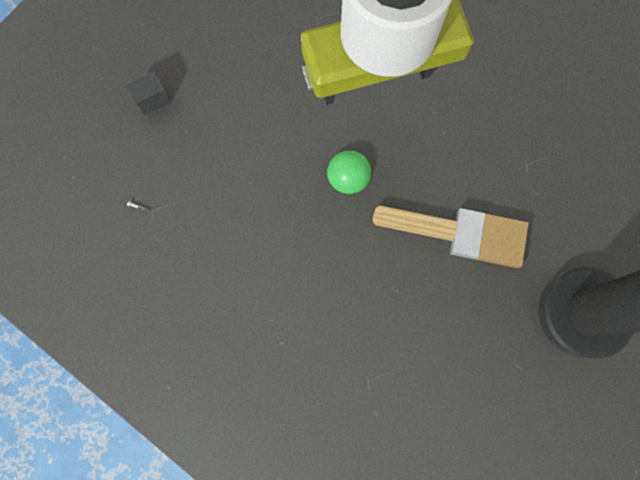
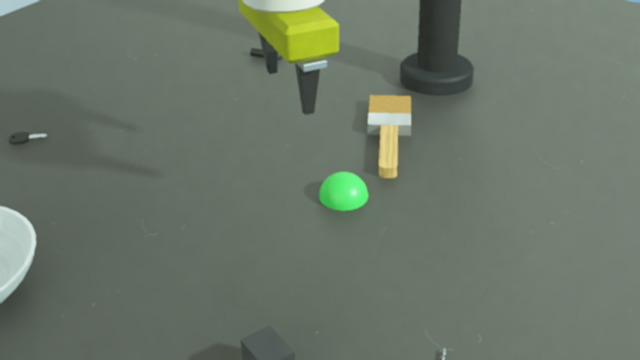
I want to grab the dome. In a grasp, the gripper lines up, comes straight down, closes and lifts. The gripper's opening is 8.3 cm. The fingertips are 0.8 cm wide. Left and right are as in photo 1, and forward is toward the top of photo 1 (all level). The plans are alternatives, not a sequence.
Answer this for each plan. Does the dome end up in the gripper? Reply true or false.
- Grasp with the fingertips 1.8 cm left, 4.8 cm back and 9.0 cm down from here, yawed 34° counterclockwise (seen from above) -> false
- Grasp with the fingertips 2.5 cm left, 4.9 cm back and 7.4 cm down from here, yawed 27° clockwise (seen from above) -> false
